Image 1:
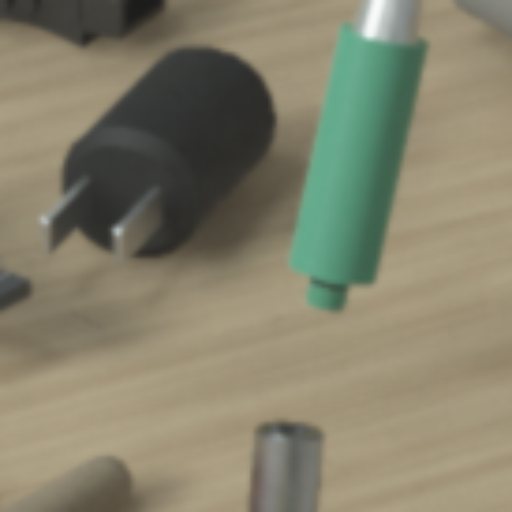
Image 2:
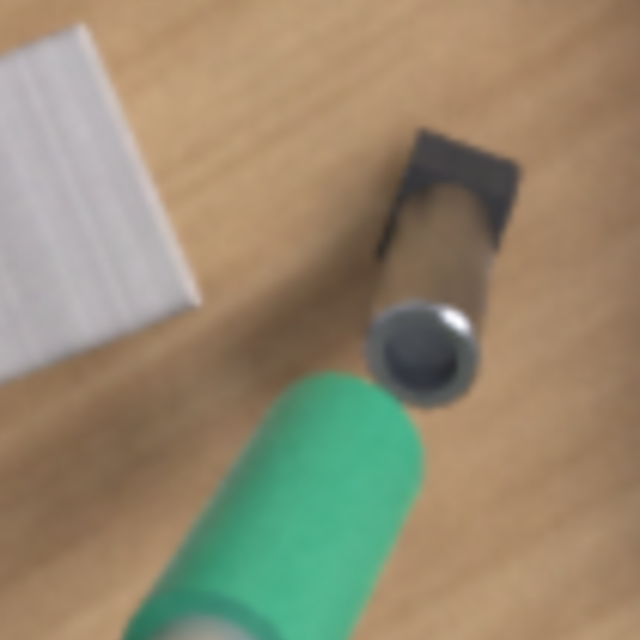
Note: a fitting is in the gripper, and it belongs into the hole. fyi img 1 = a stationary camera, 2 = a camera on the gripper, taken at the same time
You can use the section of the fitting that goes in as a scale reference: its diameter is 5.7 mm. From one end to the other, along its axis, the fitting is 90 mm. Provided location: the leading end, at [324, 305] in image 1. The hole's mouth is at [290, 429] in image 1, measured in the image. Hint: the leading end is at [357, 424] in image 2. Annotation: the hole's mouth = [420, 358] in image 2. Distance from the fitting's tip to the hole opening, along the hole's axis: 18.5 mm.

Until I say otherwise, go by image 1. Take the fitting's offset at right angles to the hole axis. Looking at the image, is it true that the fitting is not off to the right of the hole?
No
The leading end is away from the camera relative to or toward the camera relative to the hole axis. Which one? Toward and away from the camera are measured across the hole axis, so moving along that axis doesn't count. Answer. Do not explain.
toward
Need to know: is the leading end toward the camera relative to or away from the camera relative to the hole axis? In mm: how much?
toward, 2 mm
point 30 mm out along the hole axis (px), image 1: [307, 220]
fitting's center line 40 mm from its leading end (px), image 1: [386, 29]
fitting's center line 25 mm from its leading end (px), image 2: [272, 576]
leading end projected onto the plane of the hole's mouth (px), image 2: [379, 332]
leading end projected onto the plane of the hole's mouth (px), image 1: [313, 435]
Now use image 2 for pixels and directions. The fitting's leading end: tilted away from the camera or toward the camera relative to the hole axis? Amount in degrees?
toward, 1°
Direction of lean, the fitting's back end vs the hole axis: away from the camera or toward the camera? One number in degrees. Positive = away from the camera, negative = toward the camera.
1
